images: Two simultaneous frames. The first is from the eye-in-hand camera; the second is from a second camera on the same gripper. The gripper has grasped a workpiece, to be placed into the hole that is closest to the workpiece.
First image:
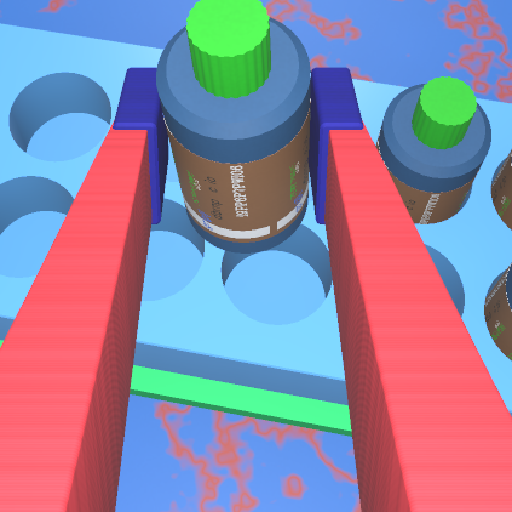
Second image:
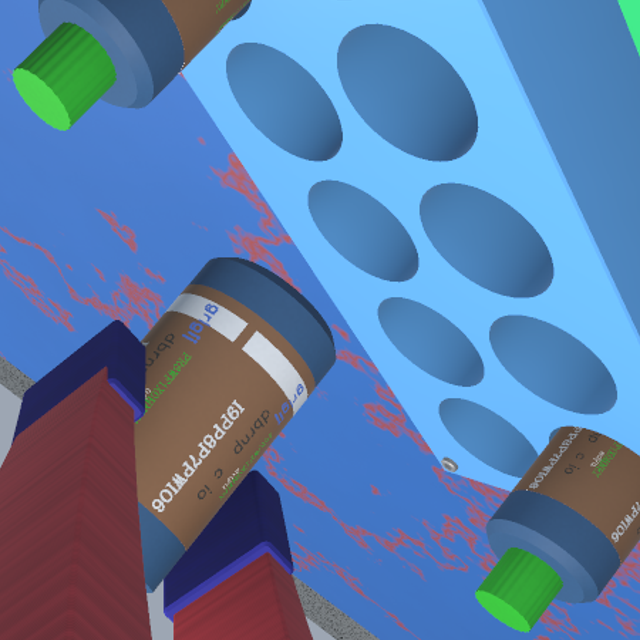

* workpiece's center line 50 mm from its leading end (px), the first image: (232, 70)
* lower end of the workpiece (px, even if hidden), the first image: (246, 199)
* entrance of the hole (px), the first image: (277, 269)
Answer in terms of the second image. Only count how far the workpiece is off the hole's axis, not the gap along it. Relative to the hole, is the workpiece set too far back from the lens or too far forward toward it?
Too far back from the lens, 3.3 mm.
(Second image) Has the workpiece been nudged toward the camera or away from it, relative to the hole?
Away from it
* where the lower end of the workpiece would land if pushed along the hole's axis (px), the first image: (245, 267)
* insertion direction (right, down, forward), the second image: [0.65, -0.73, 0.22]
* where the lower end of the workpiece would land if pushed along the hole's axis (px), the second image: (429, 133)
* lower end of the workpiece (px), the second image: (277, 305)
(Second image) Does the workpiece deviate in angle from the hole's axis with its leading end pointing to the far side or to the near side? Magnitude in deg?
near side, 3°
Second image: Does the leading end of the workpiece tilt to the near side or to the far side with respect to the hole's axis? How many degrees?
near side, 3°
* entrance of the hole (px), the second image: (405, 95)
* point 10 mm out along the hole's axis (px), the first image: (278, 255)
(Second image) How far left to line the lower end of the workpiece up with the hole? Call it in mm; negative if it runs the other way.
7.4
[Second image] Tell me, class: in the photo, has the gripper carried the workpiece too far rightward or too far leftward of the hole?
It has carried it too far rightward.
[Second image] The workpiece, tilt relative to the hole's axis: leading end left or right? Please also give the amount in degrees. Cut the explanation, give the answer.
left, 2°
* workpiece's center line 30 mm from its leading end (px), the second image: (163, 444)
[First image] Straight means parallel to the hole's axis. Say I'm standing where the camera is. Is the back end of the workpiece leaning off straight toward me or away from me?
Away
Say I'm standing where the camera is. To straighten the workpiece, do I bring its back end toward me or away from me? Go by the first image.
Toward
